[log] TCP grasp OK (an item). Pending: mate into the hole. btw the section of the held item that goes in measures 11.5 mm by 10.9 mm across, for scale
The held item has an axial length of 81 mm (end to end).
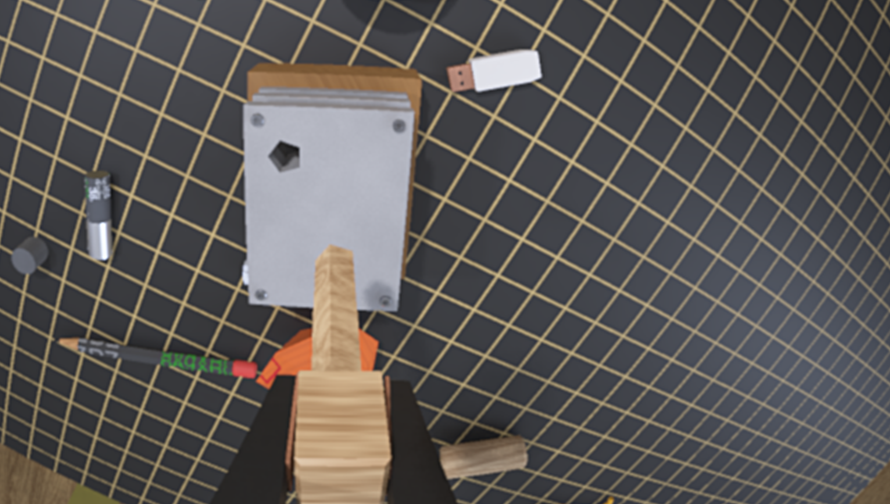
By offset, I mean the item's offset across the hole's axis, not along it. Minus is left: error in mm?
24.7 mm
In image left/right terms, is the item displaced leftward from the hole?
No
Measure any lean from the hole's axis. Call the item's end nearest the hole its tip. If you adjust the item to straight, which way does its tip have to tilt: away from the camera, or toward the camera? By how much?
Away from the camera, 4 degrees
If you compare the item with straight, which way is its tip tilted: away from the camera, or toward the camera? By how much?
Toward the camera, 4 degrees
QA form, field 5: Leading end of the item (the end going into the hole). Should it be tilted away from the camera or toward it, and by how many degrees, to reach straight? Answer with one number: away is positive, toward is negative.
4°
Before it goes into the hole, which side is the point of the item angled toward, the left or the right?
It's angled toward the left.
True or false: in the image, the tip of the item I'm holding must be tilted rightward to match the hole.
True
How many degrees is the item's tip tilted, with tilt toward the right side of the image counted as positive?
-4°
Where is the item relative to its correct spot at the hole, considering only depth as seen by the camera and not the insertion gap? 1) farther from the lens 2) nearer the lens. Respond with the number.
1
